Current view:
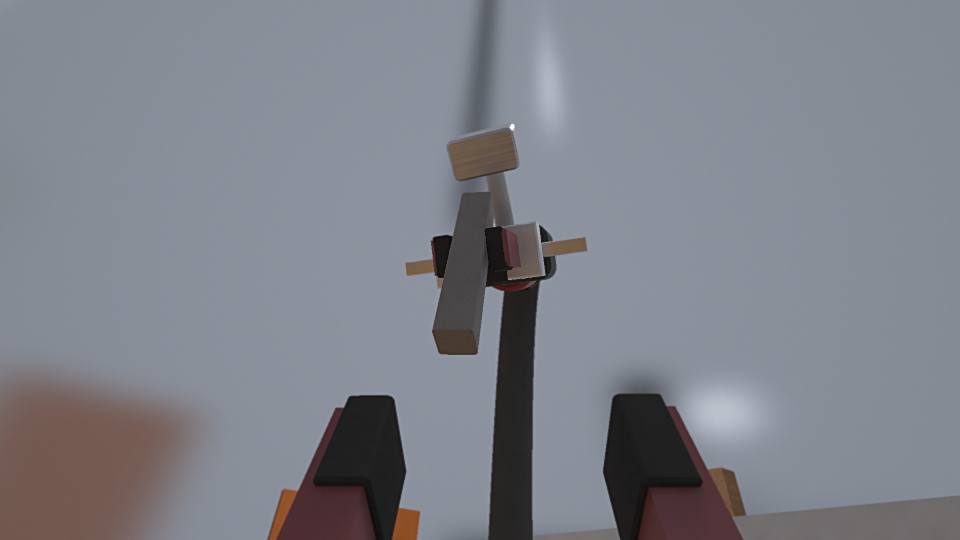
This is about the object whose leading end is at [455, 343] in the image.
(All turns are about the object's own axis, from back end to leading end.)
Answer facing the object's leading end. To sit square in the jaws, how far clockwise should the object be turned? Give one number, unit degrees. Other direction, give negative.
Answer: -9
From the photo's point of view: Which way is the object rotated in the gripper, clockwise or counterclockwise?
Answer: Clockwise
